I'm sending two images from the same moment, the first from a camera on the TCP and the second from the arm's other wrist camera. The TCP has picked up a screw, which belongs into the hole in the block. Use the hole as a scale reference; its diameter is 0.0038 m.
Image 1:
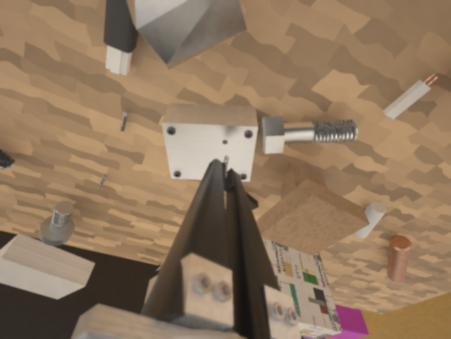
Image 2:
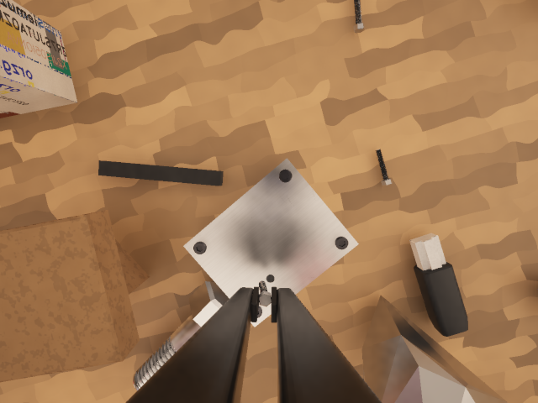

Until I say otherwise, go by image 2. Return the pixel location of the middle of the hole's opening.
(270, 278)
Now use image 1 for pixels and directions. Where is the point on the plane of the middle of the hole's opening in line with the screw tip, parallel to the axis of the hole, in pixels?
(227, 146)
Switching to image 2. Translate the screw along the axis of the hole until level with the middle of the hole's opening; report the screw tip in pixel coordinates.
(263, 275)
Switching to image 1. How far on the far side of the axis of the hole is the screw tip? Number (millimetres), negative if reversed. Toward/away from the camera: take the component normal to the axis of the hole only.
3.3
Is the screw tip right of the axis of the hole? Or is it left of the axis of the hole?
Right
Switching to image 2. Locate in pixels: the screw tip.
(262, 284)
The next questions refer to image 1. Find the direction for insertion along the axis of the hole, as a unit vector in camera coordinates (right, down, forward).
[0.02, -0.68, 0.73]
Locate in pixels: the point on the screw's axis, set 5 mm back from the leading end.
(225, 161)
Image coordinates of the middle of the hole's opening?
(225, 142)
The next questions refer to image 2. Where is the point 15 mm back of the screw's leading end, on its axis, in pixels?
(264, 296)
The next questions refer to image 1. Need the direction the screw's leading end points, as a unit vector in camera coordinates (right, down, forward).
[0.12, -0.65, 0.75]
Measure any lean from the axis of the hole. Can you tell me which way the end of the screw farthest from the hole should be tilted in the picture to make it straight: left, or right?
Right
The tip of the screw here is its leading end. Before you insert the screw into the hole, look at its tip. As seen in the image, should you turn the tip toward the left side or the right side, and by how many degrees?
The left side, 6 degrees
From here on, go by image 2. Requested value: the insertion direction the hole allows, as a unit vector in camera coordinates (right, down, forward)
[0.02, -0.10, 0.99]
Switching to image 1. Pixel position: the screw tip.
(226, 157)
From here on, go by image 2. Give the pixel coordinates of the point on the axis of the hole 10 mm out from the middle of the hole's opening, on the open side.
(270, 286)
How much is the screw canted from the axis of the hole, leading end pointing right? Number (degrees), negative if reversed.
-6
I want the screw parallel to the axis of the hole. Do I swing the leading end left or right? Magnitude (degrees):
Right, 6°
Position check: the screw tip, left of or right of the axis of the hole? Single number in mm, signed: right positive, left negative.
-3.4
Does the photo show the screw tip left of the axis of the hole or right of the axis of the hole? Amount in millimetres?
Left, 3.4 mm
